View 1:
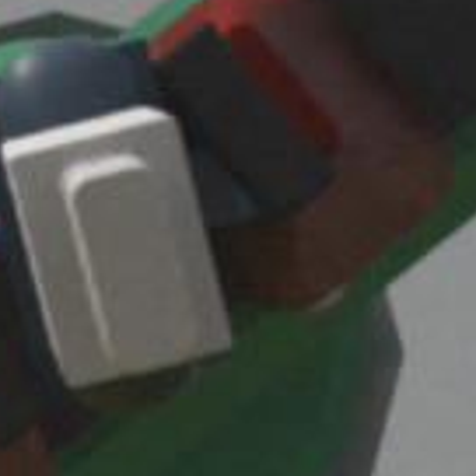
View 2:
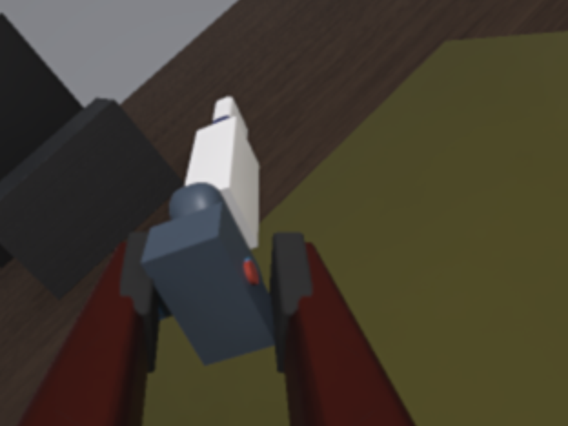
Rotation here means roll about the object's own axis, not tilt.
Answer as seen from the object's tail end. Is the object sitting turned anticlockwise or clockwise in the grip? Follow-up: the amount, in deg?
25° anticlockwise

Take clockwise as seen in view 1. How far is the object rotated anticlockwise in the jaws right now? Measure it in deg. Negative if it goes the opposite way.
-25

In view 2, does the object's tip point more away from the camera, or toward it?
Away
